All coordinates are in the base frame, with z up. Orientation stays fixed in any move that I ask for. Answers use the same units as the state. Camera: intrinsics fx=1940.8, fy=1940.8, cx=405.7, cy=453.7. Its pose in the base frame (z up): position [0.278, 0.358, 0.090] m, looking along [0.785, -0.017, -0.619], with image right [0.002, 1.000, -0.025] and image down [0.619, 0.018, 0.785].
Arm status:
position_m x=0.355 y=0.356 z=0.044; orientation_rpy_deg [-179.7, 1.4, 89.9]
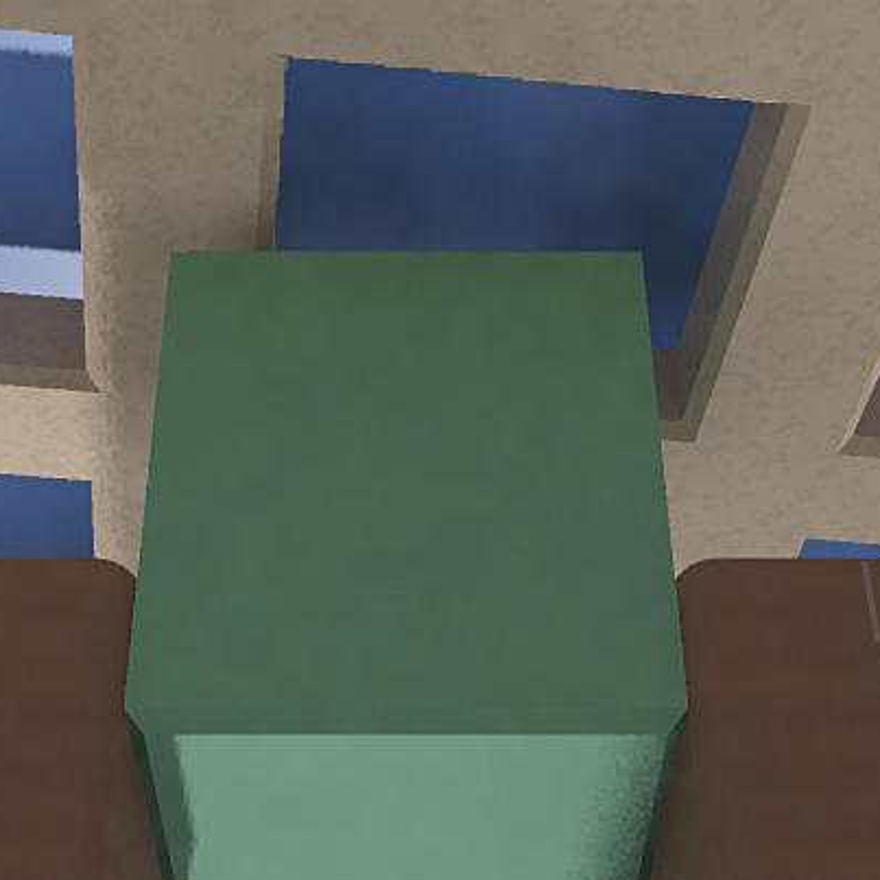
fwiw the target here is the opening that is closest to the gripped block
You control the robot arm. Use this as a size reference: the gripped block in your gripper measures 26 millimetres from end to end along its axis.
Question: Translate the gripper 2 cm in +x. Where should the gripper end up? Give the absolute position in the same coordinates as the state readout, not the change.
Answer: x=0.375 y=0.356 z=0.044

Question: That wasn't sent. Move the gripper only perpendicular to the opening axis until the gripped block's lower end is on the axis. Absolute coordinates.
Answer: x=0.349 y=0.361 z=0.044
